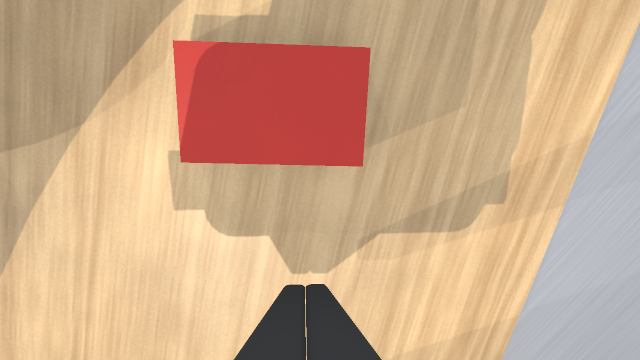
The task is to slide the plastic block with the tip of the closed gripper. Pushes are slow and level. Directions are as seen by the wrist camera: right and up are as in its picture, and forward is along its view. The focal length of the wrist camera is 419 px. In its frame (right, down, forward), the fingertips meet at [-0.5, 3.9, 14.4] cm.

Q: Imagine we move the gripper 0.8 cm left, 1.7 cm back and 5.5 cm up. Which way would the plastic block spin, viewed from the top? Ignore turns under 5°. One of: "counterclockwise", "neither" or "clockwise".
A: neither

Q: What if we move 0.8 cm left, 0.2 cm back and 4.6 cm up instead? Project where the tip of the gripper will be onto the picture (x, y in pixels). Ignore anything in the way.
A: [281, 160]

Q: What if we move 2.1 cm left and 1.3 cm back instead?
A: [237, 305]

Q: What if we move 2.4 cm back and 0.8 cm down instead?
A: [302, 345]
